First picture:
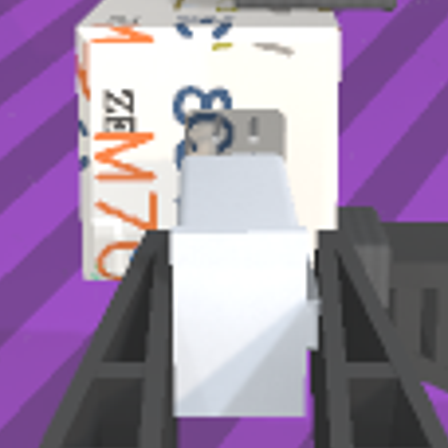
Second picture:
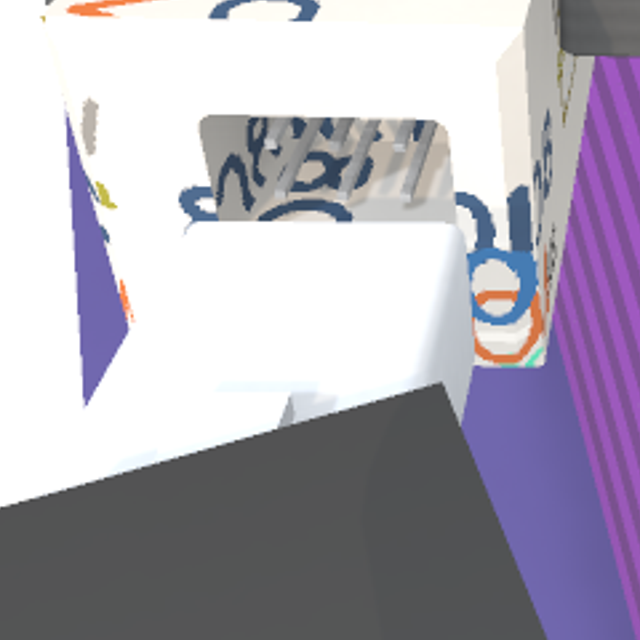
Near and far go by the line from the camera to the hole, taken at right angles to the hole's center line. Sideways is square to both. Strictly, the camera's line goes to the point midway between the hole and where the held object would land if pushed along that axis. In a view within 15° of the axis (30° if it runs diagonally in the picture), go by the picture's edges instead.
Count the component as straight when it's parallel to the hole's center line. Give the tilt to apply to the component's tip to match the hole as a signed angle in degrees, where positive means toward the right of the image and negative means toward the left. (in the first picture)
+2°
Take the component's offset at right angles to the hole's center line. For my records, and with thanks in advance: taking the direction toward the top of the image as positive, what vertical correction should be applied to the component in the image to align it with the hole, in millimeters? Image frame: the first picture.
+2.9 mm
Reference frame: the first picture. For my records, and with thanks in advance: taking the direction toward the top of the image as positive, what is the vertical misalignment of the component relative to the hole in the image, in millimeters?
-2.9 mm
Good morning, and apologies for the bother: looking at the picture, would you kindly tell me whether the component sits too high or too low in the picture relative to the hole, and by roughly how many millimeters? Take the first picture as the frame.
Too low, by 2.9 mm
